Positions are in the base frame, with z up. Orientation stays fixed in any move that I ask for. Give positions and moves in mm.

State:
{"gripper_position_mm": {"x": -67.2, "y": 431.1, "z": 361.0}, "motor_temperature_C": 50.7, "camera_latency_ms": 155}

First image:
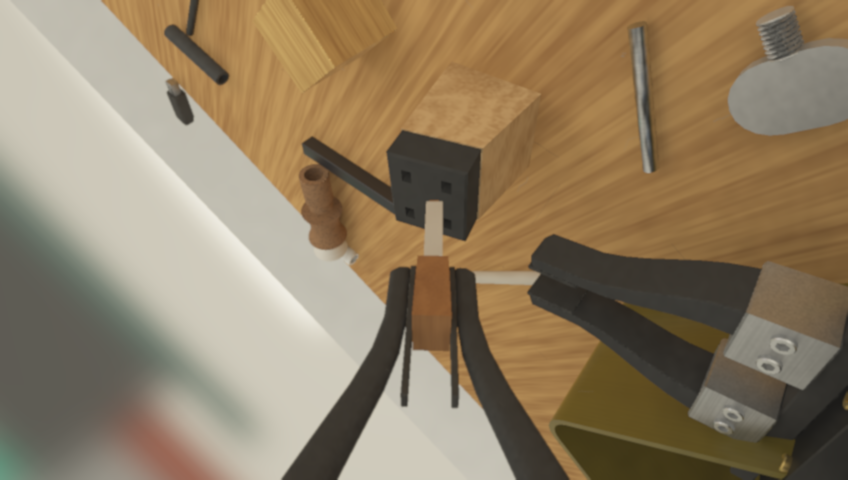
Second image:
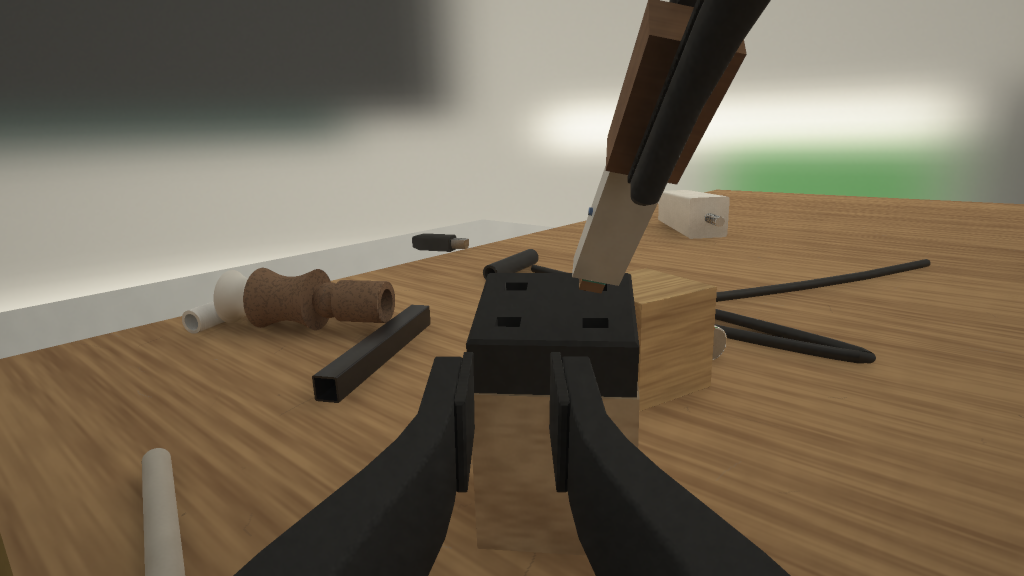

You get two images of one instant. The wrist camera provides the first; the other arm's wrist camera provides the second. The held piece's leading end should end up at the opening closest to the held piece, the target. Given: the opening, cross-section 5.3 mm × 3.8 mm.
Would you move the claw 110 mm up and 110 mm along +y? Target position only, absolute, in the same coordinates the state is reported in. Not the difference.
{"x": -67.2, "y": 541.1, "z": 471.0}

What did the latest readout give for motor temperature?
50.7 C
